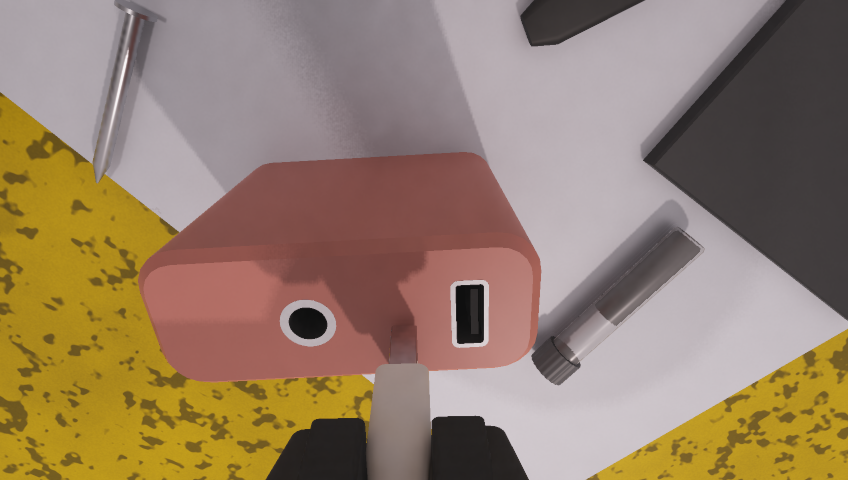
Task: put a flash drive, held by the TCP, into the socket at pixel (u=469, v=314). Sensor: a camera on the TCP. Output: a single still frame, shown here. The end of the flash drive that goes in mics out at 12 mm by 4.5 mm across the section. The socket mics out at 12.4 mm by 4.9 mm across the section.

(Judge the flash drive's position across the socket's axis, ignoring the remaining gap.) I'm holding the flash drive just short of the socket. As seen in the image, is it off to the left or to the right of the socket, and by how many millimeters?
To the left, 12.1 mm
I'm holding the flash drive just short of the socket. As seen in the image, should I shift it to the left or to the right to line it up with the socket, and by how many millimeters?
To the right, 12.1 mm
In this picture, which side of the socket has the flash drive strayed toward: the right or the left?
It has strayed toward the left.
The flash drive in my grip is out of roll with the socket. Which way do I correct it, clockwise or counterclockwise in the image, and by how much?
Counterclockwise, by 3°.
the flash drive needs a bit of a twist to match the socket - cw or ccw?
ccw
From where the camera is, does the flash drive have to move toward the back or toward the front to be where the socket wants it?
front
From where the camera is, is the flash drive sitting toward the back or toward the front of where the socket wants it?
back
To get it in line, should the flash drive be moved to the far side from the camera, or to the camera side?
To the camera side, 6.4 mm.
